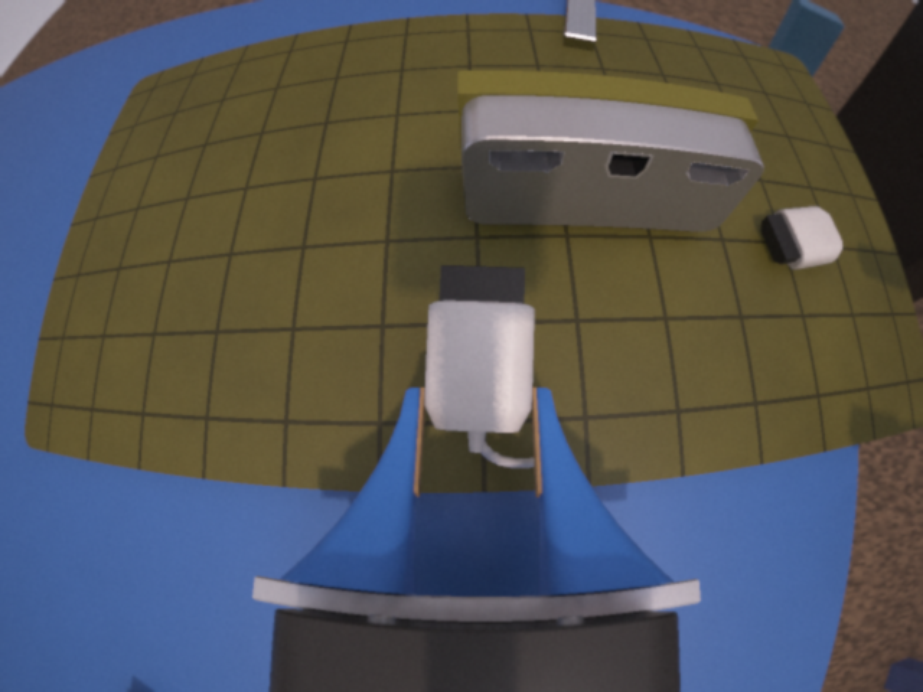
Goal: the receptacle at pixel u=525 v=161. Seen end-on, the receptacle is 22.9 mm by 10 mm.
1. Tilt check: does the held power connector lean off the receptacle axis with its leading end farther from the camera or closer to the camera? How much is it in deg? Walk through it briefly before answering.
If it were straight, the held power connector would be seen about 64° from end-on
It's seen about 76° from end-on
Its back end leans 76 - 64 = 12° farther from the camera, so its leading end points closer to the camera
Answer: closer, 12 degrees

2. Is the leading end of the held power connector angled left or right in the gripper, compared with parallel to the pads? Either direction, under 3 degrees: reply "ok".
ok

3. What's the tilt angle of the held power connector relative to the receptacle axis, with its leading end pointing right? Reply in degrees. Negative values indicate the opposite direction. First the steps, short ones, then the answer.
Leading end at [482, 270]
30 mm back along its center line: [478, 381]
If it were straight, that would be at [483, 378]
The difference has a component of 6.0 px left
At about 3.87 px/mm, that's 6.0 / 3.87 = 1.6 mm
Its back end leans asin(1.6 / 30) = 3° that way, so its leading end points right
Answer: 3

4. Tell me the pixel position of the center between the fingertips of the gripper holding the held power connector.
[478, 391]

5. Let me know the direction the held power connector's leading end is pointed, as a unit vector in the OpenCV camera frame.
[0.04, -0.99, 0.11]

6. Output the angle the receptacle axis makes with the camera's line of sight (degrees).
50 degrees

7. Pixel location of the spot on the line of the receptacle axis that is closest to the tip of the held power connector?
[533, 272]

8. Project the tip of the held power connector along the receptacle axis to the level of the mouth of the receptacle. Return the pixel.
[481, 158]
